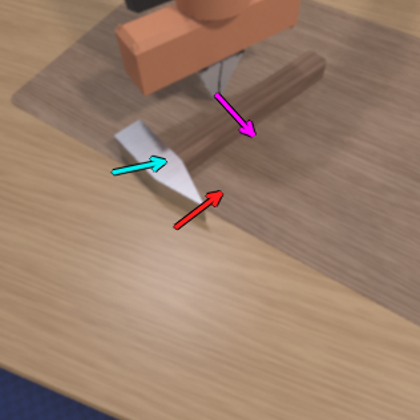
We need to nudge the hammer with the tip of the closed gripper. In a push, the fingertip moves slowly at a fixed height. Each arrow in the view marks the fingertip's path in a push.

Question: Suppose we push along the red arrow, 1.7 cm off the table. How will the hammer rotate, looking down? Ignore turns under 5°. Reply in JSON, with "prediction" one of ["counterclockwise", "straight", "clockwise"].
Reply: {"prediction": "counterclockwise"}
